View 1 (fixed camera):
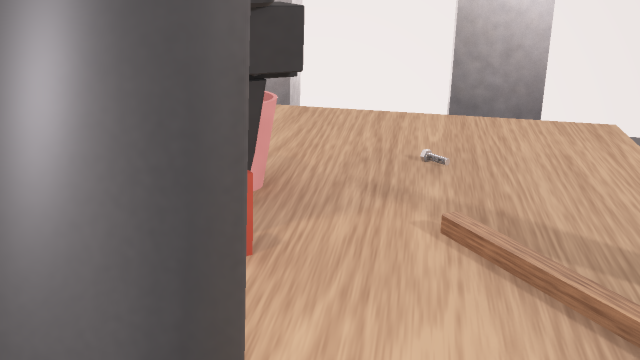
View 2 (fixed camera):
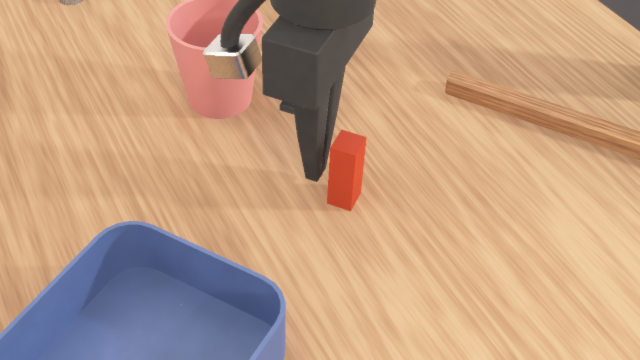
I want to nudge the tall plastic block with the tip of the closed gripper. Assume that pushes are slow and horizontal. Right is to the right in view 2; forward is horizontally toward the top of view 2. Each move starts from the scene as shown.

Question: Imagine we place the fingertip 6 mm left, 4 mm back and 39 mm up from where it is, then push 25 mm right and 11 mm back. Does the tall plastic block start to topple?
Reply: Yes

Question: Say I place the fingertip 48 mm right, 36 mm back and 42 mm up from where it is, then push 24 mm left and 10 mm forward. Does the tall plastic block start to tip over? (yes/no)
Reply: yes

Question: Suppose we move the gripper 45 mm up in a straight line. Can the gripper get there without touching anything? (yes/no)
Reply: yes

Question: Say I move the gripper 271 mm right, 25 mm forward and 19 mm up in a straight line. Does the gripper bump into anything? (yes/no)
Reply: yes
